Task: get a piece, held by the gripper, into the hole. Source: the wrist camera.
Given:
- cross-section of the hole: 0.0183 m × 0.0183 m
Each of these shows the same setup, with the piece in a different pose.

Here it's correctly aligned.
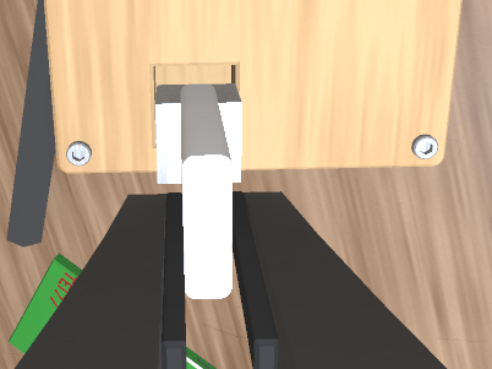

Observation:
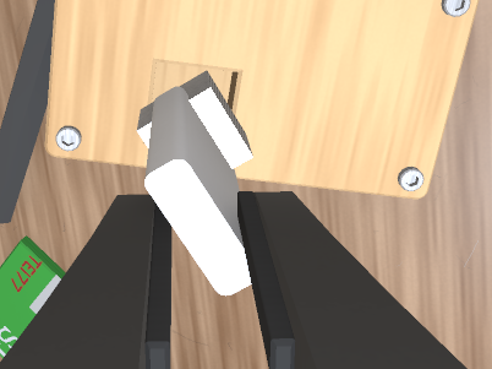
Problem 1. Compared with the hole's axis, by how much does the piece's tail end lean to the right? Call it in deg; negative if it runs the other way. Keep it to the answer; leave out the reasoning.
0
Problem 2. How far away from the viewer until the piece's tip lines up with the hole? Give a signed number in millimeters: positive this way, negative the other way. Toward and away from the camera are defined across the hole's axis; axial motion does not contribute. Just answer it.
0.0
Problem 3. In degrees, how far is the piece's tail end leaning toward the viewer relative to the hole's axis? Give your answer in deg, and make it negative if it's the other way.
0
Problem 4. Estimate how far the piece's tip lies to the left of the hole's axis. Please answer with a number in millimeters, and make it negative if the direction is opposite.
-0.1
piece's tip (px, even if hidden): (193, 120)

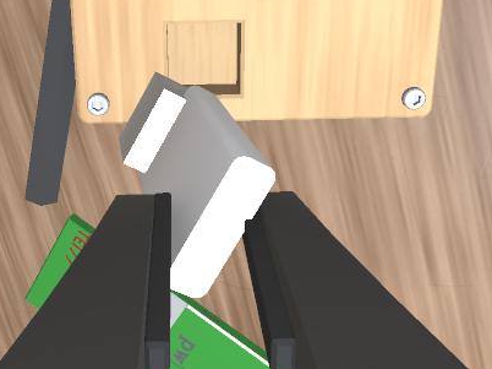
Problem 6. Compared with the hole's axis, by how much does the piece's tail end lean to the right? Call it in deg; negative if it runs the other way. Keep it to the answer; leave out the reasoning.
9
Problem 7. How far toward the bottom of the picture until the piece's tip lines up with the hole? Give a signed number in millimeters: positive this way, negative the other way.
-6.7
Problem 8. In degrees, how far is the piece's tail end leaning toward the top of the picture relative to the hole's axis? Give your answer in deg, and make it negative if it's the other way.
0
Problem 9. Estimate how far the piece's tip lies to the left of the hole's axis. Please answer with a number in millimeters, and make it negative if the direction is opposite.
8.2
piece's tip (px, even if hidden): (170, 120)

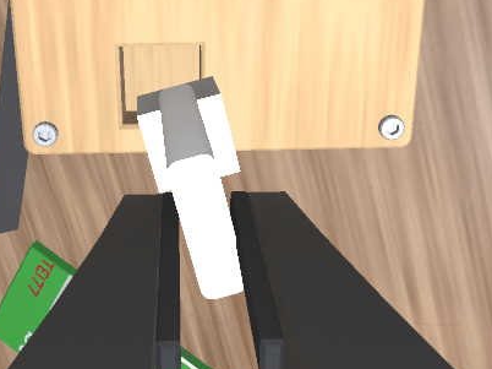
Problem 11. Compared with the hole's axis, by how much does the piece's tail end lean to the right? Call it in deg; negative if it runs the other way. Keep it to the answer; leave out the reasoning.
3
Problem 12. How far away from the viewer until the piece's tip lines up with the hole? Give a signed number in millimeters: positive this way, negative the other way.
-4.2
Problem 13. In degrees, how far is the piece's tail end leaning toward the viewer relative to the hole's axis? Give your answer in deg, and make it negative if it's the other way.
0
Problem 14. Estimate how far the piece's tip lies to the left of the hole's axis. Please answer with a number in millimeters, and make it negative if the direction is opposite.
-5.2
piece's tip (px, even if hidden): (184, 120)

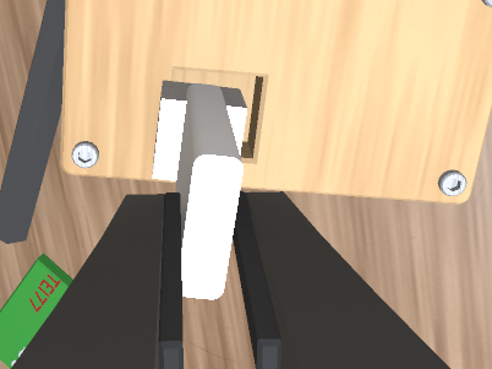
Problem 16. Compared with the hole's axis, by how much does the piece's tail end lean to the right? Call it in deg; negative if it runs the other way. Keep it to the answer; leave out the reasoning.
0
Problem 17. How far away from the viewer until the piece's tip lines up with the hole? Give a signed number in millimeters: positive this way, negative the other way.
-0.1
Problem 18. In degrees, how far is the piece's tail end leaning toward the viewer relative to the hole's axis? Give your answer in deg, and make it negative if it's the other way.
0
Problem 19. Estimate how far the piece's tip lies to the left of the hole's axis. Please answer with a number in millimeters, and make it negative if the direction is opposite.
4.1
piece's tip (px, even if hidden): (196, 120)

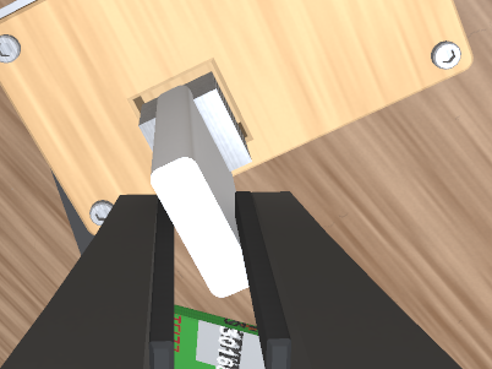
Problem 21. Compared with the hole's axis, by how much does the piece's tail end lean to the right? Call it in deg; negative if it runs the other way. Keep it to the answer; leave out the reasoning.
0
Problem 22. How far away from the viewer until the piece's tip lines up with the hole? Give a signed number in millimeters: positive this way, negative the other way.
0.0
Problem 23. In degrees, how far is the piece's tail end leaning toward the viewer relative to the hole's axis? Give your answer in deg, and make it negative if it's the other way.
0
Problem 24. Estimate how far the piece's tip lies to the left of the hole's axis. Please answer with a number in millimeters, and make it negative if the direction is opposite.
-0.6
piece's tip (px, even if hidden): (193, 119)

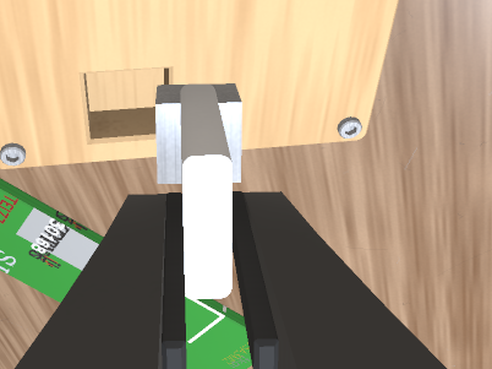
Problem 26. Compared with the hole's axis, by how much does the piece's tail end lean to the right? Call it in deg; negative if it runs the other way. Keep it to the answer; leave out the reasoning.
-4
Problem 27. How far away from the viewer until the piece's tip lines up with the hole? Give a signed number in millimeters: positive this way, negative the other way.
0.8
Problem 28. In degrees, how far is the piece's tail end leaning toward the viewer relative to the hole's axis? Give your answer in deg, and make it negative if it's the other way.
21
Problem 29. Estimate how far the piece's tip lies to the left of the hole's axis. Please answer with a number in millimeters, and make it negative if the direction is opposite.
-14.0
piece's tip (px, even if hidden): (196, 120)

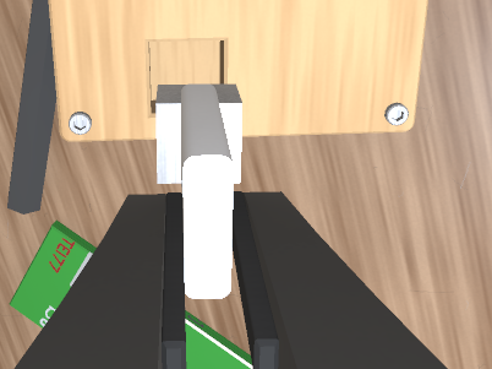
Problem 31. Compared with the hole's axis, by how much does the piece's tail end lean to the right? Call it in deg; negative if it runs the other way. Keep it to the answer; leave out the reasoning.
-1
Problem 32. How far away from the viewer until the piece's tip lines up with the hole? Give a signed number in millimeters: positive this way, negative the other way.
-2.2
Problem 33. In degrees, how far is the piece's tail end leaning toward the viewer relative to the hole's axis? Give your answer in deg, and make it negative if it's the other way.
2
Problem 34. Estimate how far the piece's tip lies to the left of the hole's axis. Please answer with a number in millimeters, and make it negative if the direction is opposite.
-0.5
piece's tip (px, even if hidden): (196, 120)
